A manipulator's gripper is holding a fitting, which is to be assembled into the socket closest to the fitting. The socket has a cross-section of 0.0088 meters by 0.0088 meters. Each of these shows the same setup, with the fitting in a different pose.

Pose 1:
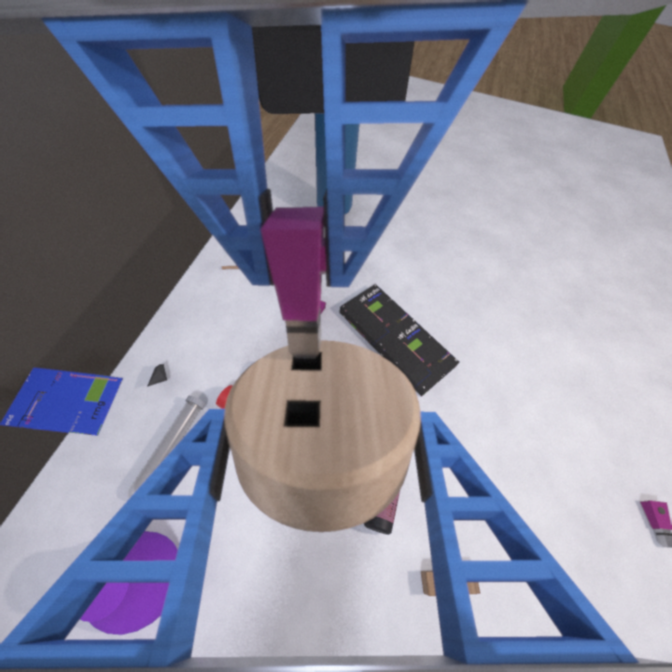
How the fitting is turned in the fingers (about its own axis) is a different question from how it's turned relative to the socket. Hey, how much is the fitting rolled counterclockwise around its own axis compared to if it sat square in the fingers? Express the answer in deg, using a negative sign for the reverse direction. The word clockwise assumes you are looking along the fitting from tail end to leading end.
2
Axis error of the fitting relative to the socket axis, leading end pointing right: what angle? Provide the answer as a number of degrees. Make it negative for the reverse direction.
3
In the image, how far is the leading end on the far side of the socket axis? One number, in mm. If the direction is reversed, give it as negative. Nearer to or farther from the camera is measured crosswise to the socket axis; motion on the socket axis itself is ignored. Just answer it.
2
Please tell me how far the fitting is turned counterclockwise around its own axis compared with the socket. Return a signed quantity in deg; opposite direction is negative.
-3
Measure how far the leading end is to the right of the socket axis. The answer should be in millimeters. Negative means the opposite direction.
0
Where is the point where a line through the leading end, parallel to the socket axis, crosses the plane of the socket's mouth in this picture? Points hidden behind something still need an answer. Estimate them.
(306, 356)

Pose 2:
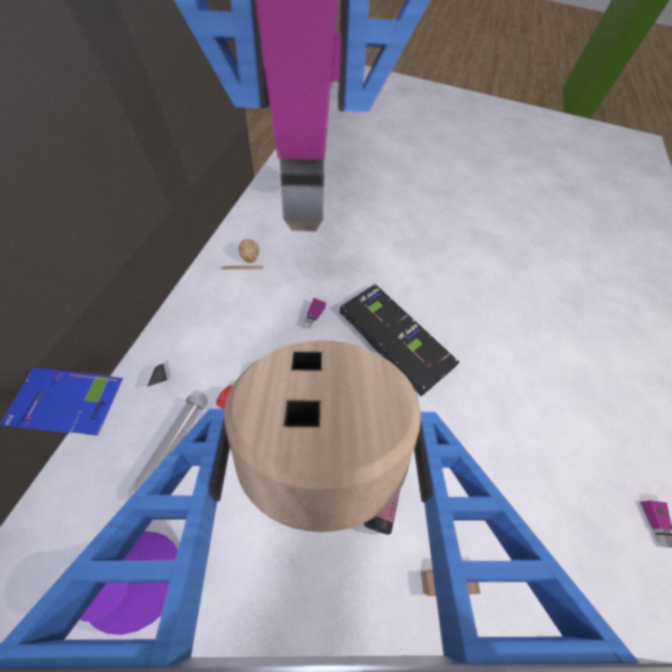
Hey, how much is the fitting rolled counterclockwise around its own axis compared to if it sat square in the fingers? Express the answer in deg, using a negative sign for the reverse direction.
0
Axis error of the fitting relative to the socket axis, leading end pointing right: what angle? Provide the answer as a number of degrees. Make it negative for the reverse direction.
0
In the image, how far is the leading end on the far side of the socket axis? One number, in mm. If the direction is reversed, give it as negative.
0
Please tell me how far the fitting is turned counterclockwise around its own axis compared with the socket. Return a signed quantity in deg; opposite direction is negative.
0
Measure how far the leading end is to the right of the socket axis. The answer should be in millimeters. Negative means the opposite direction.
0
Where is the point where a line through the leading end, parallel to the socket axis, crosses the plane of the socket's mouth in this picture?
(307, 360)

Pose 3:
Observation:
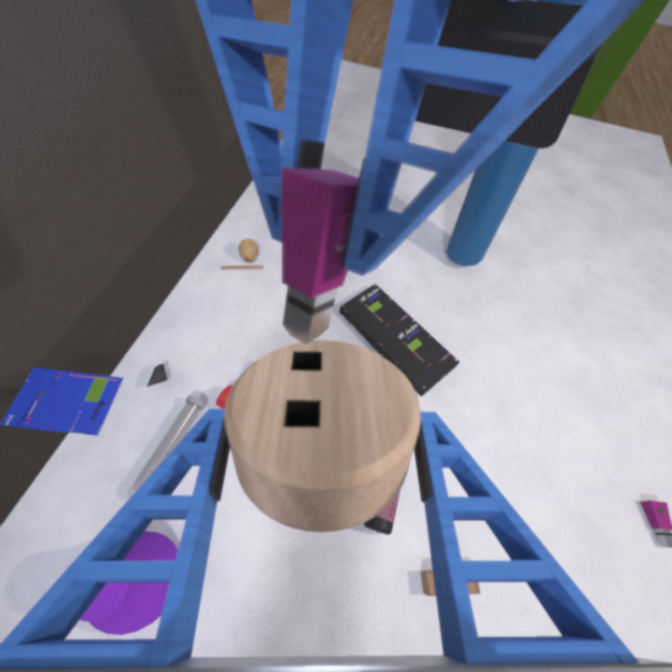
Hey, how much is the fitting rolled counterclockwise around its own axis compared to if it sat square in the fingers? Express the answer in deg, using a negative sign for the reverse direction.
-5
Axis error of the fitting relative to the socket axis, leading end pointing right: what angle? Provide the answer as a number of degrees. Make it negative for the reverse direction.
-10
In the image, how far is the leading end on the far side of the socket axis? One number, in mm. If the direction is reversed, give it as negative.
-5
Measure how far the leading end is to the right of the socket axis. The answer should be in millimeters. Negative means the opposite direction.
-1
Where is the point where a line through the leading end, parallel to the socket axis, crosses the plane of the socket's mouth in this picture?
(304, 371)
